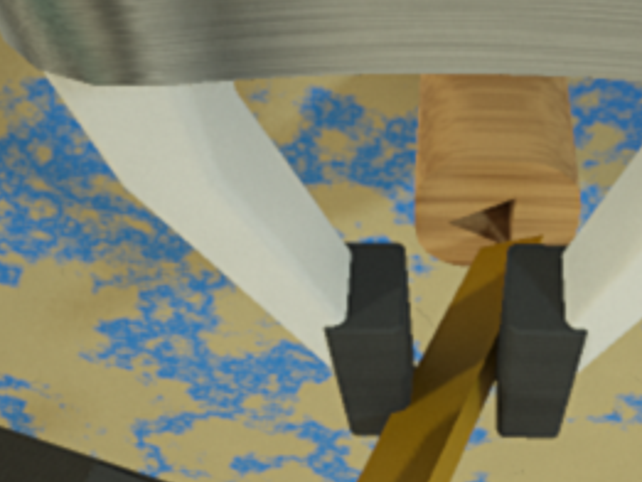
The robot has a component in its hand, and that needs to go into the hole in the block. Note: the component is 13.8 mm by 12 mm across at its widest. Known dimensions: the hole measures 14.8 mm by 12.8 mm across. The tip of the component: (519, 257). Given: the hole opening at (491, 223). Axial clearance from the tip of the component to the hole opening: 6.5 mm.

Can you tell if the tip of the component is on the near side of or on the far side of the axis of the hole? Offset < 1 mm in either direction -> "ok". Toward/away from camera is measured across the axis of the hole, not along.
far side
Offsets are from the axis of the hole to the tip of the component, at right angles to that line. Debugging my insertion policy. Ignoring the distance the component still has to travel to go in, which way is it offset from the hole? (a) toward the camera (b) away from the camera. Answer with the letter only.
b
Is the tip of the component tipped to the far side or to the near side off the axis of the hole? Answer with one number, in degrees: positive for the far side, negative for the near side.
+11.8
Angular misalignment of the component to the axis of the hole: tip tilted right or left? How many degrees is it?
right, 18.1 degrees
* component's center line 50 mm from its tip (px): (428, 447)
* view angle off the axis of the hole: 47.4 degrees
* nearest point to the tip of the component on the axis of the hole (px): (491, 248)
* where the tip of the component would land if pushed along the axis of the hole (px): (518, 232)
